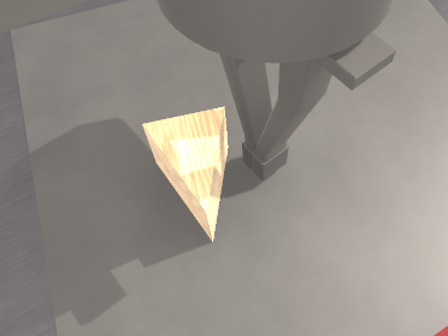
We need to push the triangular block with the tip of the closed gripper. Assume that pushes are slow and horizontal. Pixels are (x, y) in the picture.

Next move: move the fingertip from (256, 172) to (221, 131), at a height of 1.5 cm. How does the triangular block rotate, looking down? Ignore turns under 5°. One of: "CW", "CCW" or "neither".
CCW
